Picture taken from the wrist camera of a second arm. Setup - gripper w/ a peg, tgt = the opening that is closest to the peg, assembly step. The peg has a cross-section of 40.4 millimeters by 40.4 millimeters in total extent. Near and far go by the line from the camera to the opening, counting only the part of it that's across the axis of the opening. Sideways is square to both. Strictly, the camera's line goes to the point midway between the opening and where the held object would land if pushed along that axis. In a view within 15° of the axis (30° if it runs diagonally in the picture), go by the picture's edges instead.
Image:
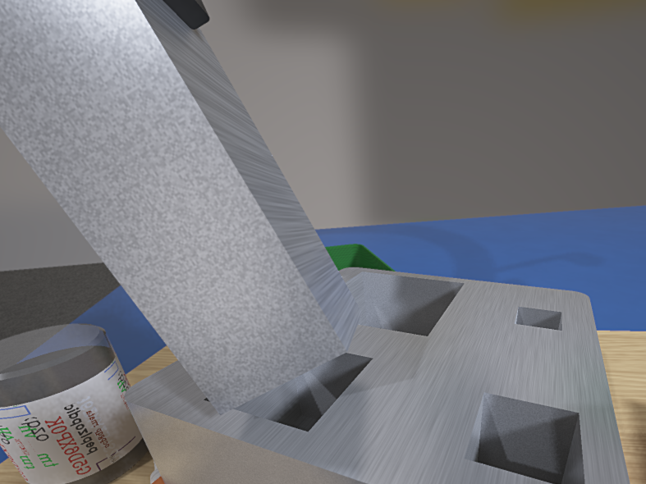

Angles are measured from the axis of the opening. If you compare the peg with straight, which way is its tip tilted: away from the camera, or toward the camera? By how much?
Toward the camera, 18 degrees
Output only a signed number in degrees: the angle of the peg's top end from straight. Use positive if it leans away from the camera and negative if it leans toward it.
18
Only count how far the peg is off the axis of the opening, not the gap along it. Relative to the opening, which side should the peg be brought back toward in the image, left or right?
Left
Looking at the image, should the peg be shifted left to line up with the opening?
Yes
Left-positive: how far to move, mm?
3.5 mm
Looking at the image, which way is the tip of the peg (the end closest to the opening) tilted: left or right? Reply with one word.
right
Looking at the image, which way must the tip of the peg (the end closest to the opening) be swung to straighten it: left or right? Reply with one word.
left
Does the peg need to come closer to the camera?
No.
